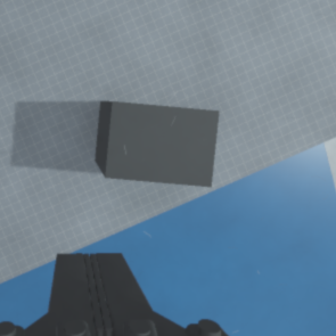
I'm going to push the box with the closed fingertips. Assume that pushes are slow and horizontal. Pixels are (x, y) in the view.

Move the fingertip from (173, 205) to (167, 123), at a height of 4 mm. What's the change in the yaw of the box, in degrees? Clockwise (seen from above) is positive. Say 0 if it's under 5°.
-29
